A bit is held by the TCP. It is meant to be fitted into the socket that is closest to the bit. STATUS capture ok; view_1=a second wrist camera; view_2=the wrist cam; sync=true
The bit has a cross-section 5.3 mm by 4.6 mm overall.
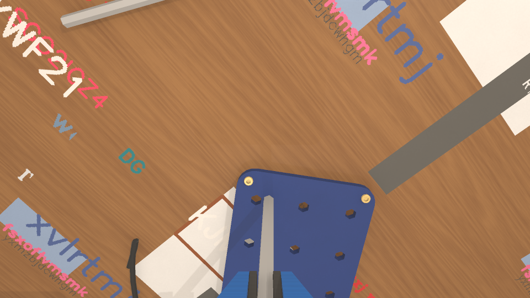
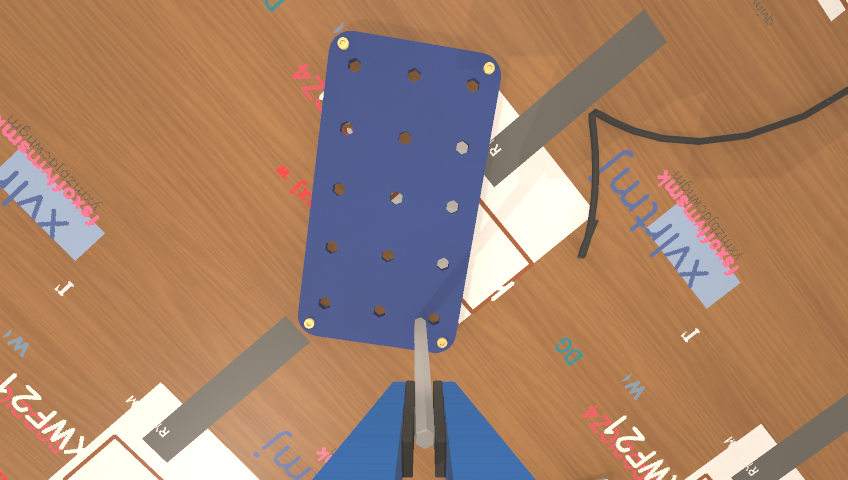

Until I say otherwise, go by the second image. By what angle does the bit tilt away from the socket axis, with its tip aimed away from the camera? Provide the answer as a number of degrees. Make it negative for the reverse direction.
0

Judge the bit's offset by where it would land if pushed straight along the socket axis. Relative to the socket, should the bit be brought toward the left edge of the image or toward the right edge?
It should be brought toward the right edge.

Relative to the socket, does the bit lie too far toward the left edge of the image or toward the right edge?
It lies too far toward the left edge.
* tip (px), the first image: [268, 199]
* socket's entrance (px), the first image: [256, 200]
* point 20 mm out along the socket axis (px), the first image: [254, 219]
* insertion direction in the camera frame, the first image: [0.01, -0.29, 0.96]
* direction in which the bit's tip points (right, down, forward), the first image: [0.03, -0.29, 0.96]
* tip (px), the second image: [419, 322]
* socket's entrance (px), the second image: [434, 319]
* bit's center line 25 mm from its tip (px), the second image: [420, 346]
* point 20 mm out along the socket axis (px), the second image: [436, 337]
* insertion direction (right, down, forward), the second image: [-0.01, -0.14, 0.99]
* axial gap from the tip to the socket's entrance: 1.7 mm
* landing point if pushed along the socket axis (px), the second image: [419, 321]
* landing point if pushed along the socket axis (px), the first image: [268, 198]
